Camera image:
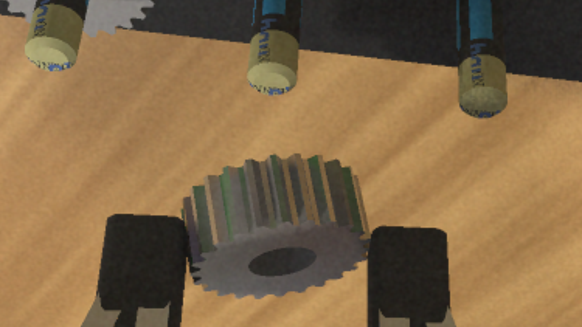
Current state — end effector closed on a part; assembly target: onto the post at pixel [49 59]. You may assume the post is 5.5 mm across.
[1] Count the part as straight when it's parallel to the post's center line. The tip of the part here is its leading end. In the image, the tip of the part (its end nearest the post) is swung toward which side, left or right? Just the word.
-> left
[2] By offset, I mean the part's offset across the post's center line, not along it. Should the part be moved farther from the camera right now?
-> No
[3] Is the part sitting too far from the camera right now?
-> Yes
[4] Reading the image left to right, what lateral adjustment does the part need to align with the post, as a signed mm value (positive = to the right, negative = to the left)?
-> -26 mm
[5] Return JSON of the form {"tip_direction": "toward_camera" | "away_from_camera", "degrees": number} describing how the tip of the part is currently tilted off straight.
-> {"tip_direction": "toward_camera", "degrees": 5}
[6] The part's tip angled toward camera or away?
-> toward
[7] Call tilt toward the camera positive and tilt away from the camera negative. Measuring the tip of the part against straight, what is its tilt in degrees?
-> +5°
